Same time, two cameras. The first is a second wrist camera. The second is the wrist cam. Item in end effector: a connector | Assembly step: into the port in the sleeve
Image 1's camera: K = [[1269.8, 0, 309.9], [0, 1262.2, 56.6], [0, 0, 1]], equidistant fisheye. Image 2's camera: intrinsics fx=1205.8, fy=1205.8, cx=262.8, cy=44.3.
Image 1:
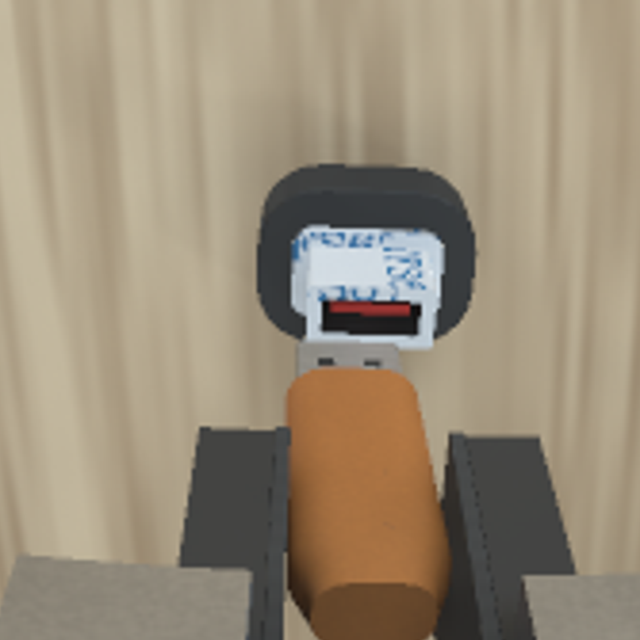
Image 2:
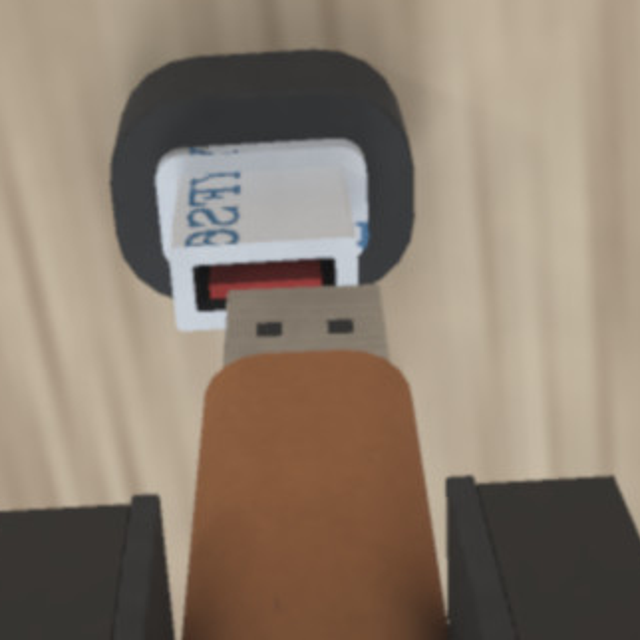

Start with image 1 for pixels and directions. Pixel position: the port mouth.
(370, 317)

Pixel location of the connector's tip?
(345, 357)

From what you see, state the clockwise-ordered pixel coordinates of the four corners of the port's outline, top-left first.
(322, 298), (421, 302), (419, 336), (320, 333)

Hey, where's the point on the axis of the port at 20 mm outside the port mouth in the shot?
(378, 395)

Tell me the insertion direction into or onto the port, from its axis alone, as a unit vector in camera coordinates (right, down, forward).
[0.00, -0.23, 0.97]

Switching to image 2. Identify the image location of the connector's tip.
(305, 309)

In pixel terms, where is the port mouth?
(265, 284)

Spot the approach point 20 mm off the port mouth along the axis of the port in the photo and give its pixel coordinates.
(269, 442)

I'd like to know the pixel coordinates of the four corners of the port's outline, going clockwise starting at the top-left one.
(191, 265), (335, 256), (338, 304), (196, 312)

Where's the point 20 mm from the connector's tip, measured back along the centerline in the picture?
(310, 489)

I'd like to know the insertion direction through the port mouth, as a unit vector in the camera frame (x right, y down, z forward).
[-0.01, -0.37, 0.93]

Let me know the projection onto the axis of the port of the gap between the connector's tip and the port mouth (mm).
7

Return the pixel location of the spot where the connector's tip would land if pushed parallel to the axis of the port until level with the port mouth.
(301, 262)

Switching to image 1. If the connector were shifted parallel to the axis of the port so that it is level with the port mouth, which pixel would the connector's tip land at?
(344, 331)

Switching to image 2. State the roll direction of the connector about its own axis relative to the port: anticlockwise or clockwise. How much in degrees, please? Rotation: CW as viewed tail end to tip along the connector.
0.0°

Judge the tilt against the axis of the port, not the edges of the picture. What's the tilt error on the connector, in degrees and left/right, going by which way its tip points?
1.6° right

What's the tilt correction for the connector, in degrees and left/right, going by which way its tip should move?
1.6° left

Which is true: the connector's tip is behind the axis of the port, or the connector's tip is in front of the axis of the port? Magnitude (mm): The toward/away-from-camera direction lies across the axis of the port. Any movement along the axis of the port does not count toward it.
2 mm in front

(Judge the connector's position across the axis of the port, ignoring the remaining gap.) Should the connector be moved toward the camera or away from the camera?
away from the camera

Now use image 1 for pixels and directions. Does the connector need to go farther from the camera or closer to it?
Closer to the camera, by 2 mm.

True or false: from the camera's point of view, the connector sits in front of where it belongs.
False

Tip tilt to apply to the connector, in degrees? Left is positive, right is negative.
-1.6°
